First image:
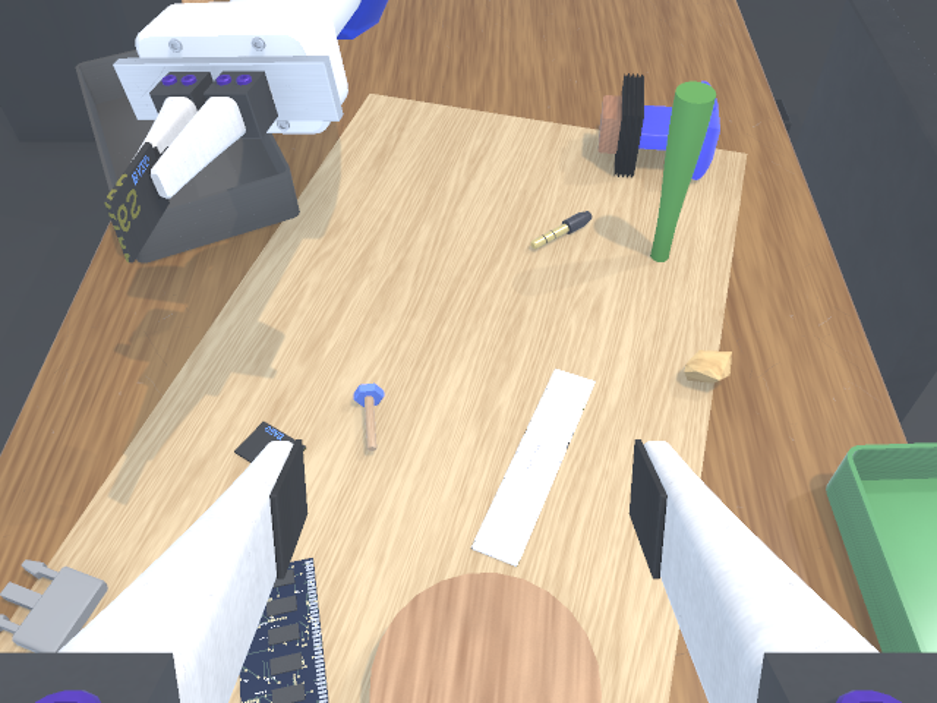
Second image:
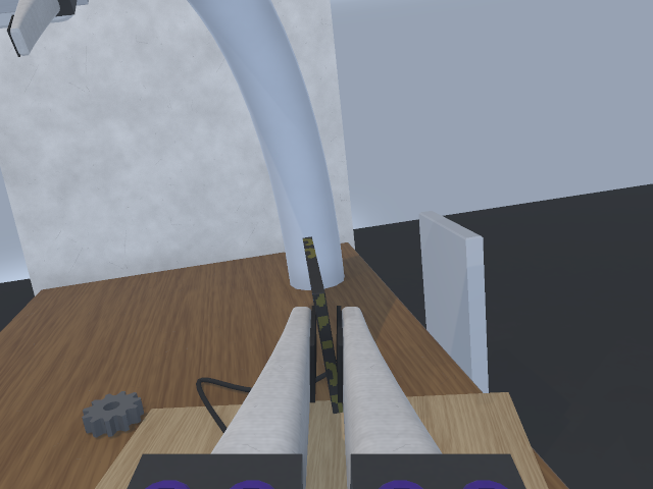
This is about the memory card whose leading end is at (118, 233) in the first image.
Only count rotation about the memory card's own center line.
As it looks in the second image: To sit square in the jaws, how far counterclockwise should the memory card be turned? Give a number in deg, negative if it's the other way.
-8
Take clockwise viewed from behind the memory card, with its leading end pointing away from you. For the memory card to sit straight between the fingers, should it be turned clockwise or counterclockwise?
clockwise
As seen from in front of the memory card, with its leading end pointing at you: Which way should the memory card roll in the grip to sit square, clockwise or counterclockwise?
counterclockwise
